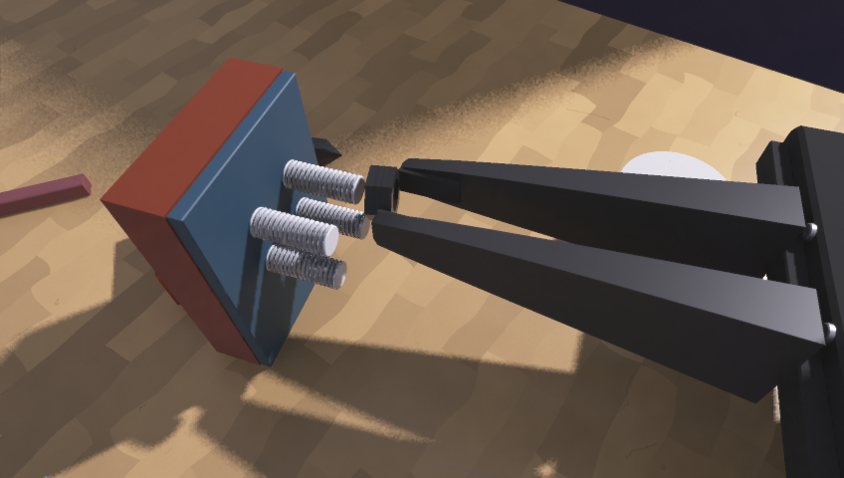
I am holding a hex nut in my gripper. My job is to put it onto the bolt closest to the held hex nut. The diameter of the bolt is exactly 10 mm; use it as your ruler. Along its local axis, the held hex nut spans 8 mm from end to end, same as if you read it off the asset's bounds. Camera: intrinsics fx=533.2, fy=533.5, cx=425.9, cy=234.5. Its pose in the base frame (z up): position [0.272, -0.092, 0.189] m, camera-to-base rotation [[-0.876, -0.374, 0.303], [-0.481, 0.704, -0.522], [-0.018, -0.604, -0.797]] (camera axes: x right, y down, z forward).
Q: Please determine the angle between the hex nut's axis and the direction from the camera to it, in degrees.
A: 79°
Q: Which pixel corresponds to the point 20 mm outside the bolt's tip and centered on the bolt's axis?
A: (418, 204)
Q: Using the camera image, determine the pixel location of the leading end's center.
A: (369, 193)
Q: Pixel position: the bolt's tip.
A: (359, 190)
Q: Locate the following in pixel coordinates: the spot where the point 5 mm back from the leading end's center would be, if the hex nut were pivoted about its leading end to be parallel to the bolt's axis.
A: (384, 196)
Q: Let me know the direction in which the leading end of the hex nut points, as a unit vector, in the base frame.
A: [0.93, 0.37, 0.00]
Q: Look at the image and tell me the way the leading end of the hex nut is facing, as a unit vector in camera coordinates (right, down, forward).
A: [-0.99, -0.09, 0.09]
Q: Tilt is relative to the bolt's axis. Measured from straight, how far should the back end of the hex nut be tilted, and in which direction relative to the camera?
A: 7°, toward the camera
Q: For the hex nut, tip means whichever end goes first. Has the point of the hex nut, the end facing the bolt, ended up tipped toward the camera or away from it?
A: Toward the camera
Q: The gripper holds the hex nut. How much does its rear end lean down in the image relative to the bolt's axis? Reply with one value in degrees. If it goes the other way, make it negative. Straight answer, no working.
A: -9
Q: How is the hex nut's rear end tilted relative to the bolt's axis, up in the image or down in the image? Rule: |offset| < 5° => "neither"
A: up
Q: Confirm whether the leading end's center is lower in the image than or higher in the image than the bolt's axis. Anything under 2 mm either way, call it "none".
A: none
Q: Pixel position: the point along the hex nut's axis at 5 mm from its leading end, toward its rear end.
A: (385, 194)
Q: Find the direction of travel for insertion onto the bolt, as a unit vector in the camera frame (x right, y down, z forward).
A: [-0.95, -0.24, 0.20]
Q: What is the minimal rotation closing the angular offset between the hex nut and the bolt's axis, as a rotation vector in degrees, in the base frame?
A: [0, 0, -11]
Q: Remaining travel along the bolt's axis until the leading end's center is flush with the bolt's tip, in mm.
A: 3.5 mm
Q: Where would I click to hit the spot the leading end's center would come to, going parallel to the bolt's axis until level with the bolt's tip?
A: (359, 190)
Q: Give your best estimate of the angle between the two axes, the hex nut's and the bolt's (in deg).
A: 11°
